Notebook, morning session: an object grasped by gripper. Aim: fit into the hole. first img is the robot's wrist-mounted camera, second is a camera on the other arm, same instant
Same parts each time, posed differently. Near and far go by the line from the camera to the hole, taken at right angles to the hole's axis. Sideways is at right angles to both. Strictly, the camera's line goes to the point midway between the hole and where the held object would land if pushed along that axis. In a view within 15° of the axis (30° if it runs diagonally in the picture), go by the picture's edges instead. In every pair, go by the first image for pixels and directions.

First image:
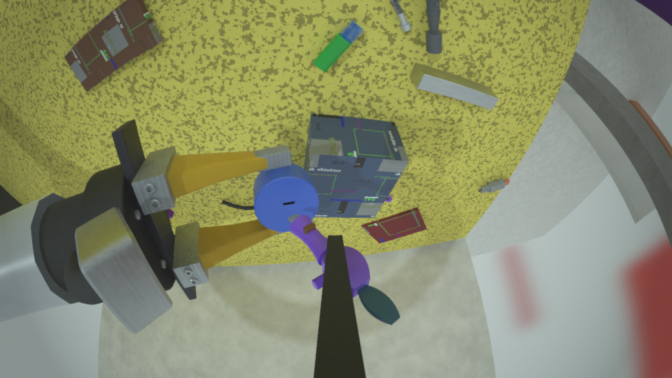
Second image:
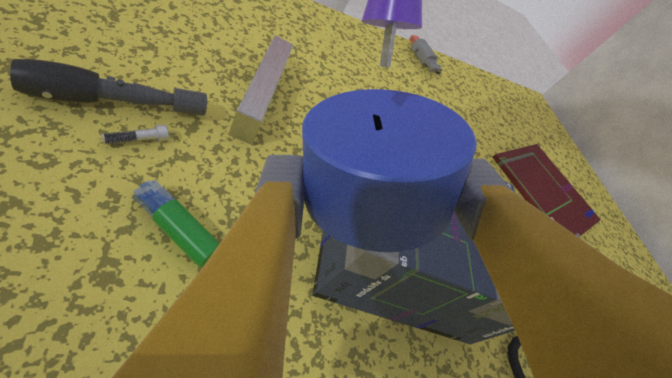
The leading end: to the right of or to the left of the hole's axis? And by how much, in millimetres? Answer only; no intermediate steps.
0 mm

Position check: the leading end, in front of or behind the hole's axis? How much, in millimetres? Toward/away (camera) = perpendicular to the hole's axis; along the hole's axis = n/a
0 mm

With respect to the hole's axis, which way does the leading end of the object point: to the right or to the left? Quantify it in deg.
19.7° left

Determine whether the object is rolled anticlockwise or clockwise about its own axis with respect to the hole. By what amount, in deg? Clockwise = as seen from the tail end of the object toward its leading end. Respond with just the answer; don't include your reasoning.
1.6° anticlockwise

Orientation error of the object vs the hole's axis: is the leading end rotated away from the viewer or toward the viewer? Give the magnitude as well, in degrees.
7.7° toward

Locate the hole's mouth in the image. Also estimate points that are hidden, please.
[288, 203]

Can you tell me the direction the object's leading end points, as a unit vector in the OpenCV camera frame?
[-0.62, -0.48, 0.63]

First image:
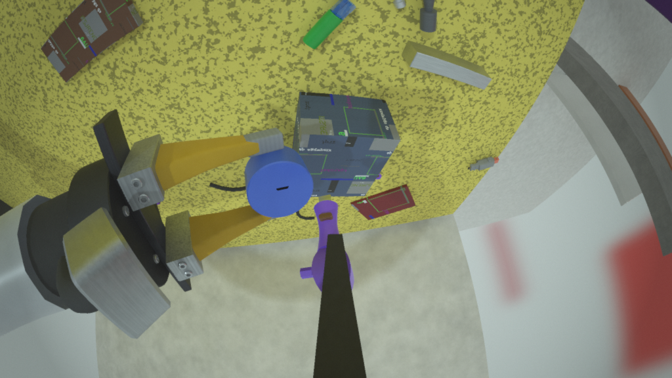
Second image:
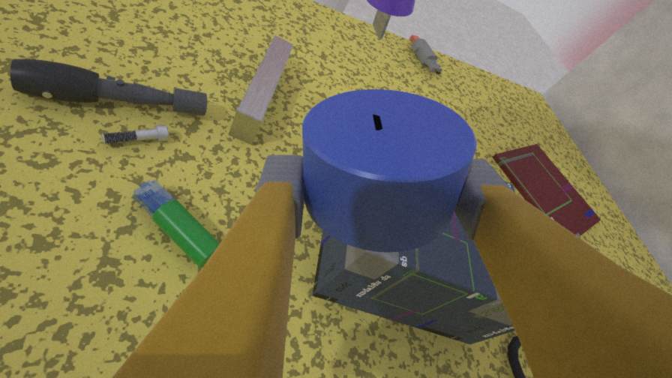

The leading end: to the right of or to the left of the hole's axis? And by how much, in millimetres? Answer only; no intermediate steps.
18 mm right

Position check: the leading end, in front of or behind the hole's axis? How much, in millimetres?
6 mm behind

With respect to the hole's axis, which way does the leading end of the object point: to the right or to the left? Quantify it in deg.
16.5° right

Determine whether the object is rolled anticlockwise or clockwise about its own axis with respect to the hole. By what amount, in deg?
13.0° anticlockwise

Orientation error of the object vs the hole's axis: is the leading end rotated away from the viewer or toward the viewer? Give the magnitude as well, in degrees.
7.2° toward

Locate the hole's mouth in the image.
[282, 188]

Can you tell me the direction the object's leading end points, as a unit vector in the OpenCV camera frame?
[-0.12, -0.74, 0.67]

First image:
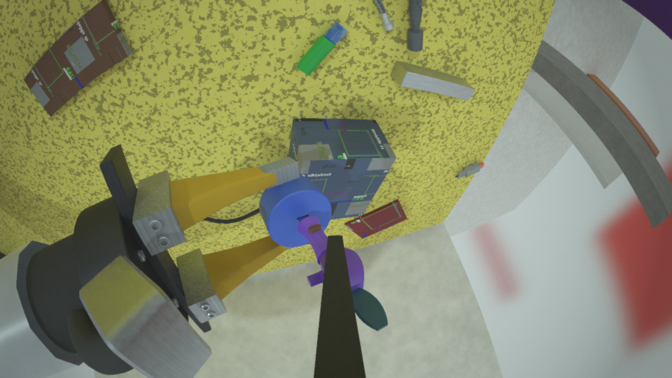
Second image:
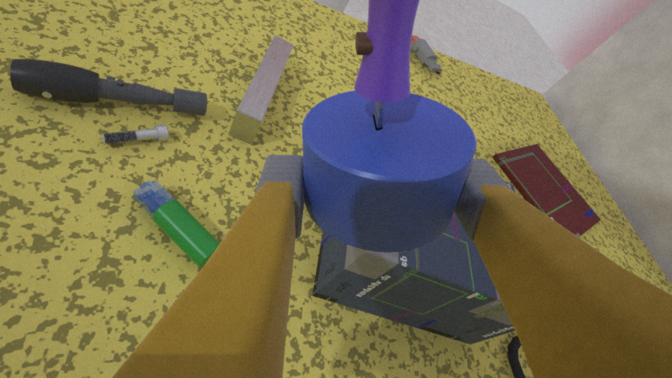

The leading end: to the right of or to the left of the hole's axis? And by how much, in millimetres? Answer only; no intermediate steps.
0 mm

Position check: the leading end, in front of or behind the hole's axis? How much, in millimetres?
0 mm

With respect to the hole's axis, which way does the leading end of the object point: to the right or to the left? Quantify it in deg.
0.0°

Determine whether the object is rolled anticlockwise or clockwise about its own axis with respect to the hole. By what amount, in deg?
0.0°

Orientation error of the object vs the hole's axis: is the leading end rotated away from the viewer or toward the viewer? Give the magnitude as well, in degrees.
0.0°

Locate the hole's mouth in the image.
[302, 217]

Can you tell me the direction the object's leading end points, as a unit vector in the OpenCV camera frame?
[-0.47, -0.46, 0.76]

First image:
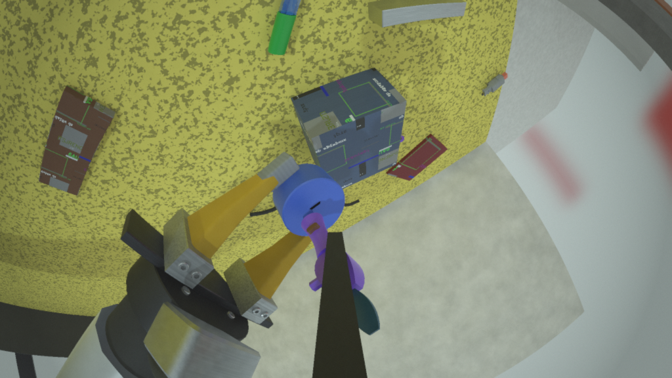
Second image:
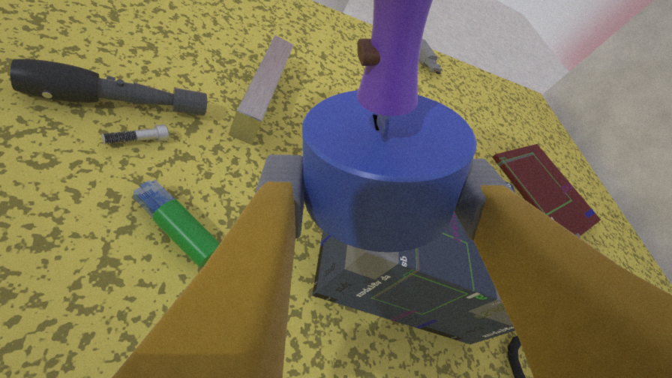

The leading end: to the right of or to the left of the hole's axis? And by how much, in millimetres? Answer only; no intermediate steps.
6 mm left

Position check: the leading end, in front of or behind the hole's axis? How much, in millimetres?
0 mm

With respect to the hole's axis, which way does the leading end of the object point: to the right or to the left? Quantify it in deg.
4.4° right

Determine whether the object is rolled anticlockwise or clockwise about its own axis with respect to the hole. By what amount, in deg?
5.6° anticlockwise

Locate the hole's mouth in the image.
[315, 205]

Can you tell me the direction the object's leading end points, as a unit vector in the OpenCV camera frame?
[-0.39, -0.51, 0.77]

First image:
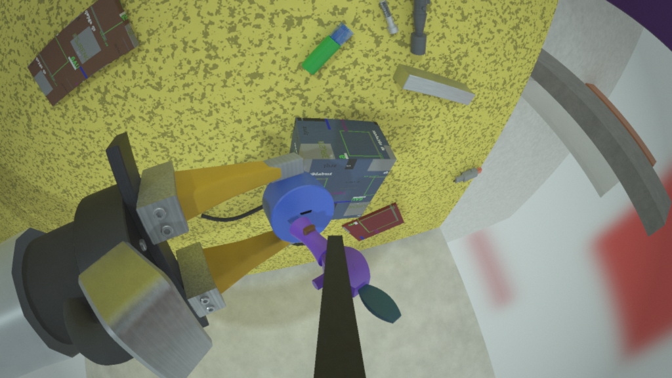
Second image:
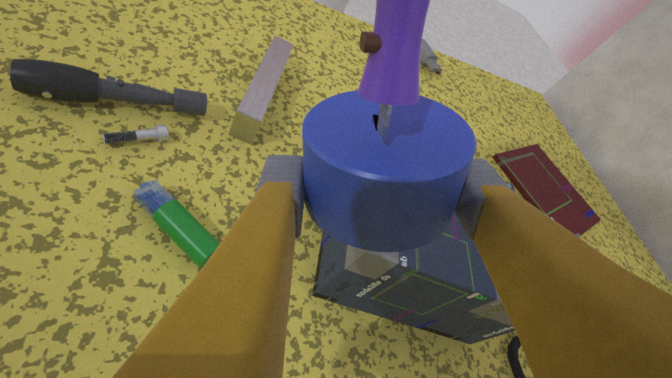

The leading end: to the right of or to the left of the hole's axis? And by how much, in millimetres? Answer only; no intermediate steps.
7 mm left

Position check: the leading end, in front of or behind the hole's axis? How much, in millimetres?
3 mm in front

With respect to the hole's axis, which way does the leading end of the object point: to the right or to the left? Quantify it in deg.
8.7° left

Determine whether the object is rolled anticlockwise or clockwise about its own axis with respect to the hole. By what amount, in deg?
2.4° anticlockwise

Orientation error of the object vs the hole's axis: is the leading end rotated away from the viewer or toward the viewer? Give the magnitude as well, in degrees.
6.6° toward

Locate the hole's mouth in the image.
[306, 212]

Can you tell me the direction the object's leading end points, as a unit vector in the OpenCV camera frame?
[-0.62, -0.45, 0.64]

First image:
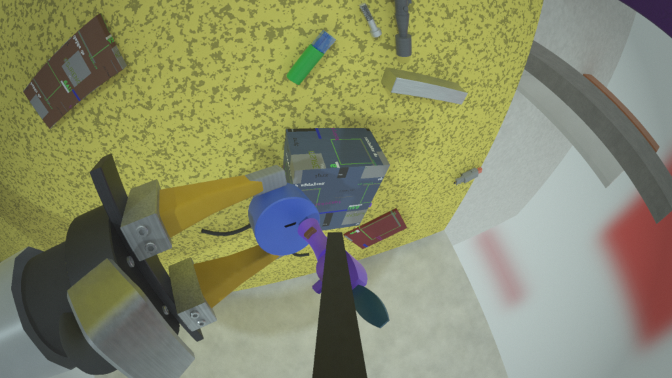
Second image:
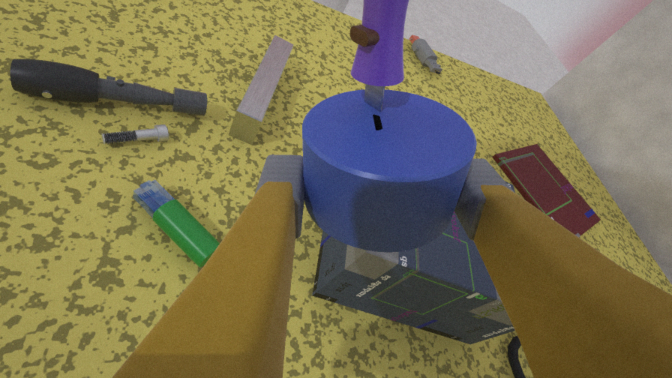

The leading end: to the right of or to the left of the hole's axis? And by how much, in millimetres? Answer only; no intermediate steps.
7 mm right

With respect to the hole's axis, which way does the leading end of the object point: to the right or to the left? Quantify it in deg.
0.0°

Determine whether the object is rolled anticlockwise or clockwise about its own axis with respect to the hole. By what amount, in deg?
31.4° anticlockwise

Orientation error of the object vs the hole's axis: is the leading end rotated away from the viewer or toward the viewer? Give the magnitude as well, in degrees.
0.0°

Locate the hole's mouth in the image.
[290, 224]

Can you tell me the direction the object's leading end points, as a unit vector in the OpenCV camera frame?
[-0.48, -0.40, 0.78]
